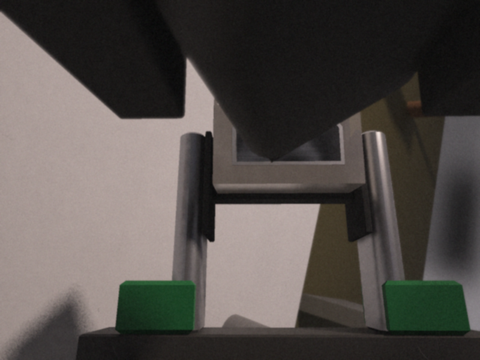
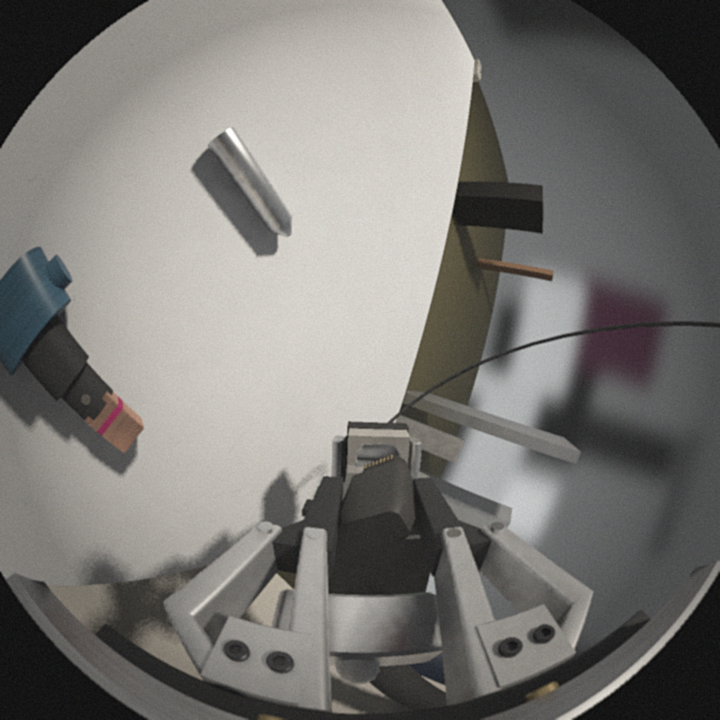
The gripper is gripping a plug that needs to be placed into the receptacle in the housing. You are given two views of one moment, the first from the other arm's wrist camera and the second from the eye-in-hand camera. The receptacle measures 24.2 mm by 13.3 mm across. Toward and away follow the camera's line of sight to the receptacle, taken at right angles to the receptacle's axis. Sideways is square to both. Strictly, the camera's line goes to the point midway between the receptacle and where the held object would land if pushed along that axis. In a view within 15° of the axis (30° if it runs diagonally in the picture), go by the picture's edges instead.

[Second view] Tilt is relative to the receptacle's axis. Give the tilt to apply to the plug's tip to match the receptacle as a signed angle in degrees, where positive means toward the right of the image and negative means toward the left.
-9°
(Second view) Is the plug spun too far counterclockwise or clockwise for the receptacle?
Counterclockwise
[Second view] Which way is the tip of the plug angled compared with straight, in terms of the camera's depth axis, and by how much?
Toward the camera, 2°
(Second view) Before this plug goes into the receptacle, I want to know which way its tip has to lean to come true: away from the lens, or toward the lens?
Away from the lens
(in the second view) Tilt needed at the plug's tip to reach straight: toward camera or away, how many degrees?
Away, 2°
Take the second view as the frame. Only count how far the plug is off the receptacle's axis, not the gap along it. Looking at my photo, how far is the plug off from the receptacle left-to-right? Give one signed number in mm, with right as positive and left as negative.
+2 mm
